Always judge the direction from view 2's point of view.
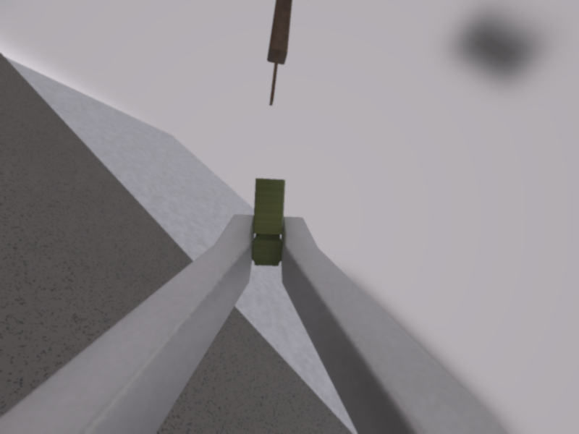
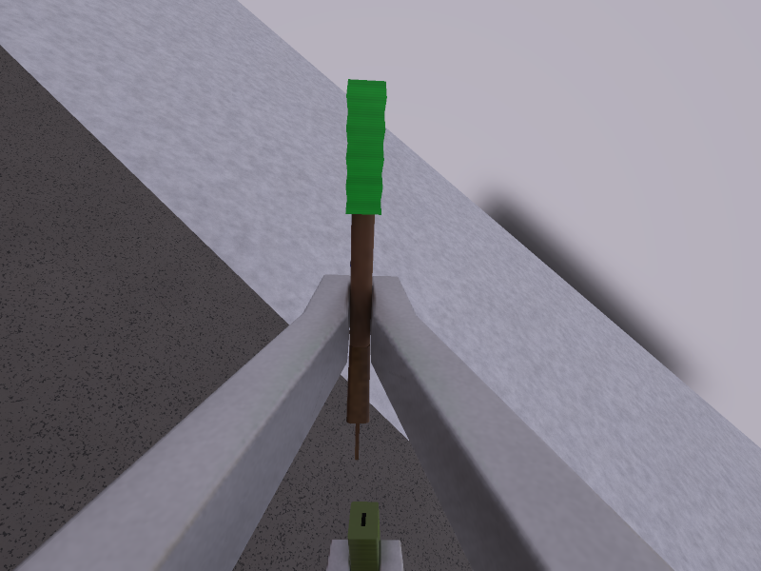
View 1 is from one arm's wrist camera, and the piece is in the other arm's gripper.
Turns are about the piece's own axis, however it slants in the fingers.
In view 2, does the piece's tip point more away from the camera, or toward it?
Away
